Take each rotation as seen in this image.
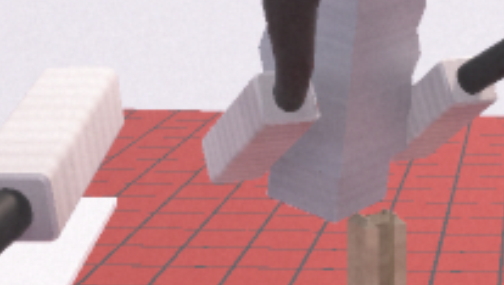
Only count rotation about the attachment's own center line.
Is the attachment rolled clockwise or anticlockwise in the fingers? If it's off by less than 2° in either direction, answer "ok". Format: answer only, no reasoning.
Anticlockwise
